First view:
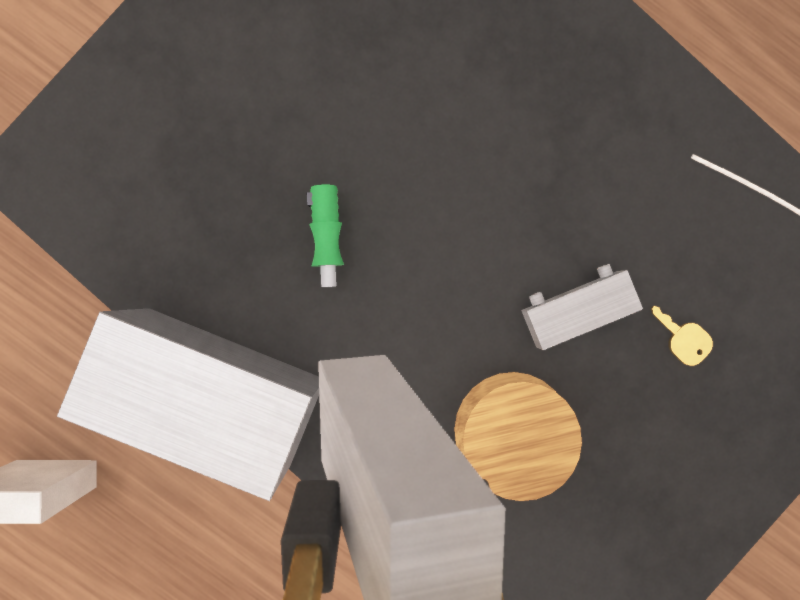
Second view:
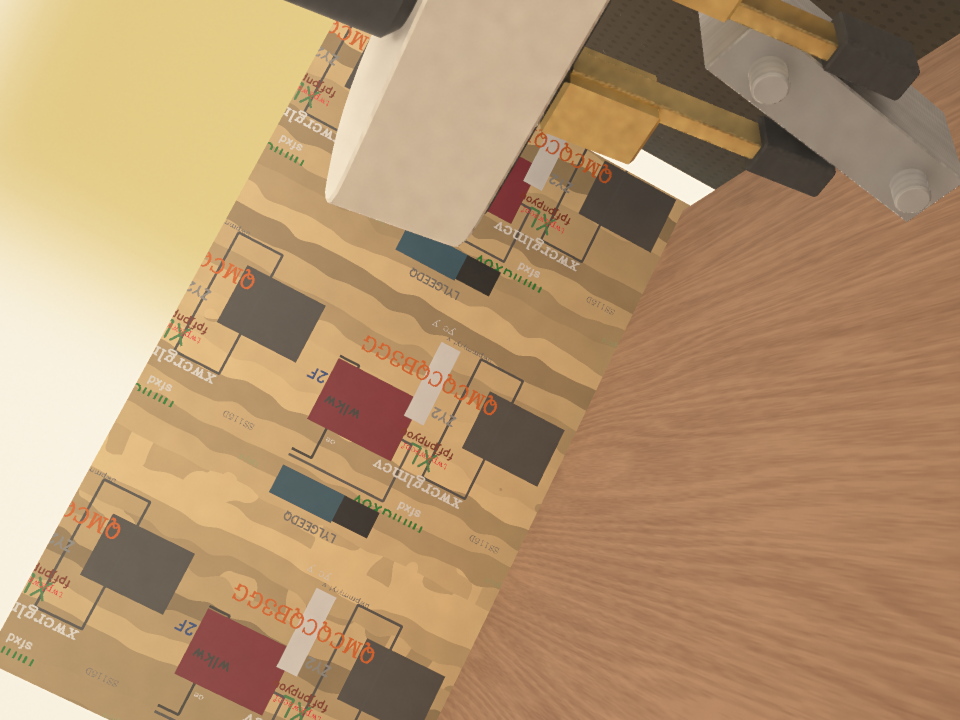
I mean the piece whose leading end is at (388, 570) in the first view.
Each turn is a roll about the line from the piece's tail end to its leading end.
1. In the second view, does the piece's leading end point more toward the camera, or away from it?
toward

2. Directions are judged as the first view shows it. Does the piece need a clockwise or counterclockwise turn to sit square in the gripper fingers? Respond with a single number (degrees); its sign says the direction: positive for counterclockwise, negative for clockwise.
-15
